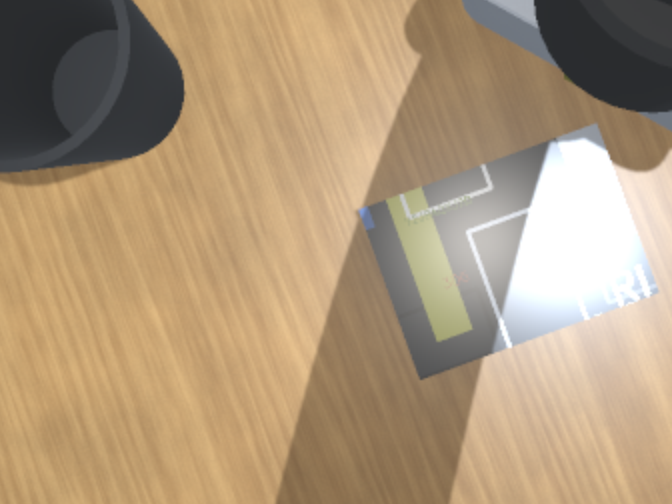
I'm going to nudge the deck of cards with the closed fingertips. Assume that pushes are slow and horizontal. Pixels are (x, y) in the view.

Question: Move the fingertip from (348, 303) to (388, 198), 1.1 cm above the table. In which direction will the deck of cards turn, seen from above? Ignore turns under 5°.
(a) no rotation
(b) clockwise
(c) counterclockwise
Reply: b
